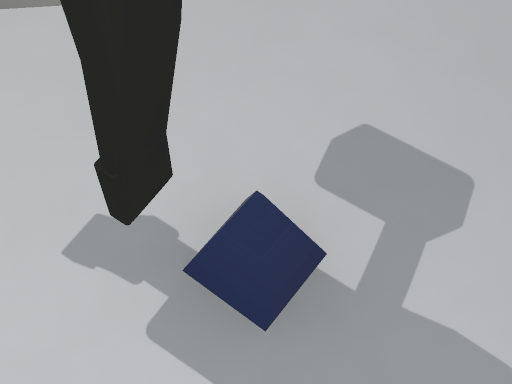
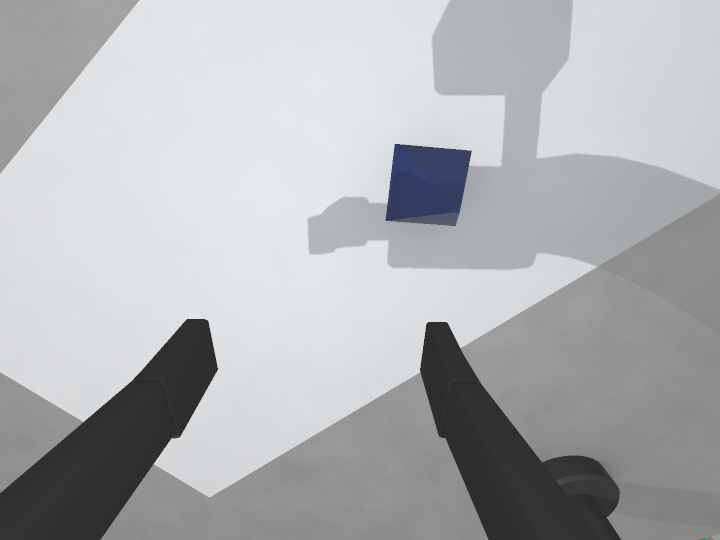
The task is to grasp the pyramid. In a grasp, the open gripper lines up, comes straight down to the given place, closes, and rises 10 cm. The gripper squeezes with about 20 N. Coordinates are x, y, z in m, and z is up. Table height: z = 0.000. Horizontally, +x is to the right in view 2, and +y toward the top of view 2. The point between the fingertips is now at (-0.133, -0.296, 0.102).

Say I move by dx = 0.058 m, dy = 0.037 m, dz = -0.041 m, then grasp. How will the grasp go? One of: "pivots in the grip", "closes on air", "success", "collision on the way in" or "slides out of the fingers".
closes on air
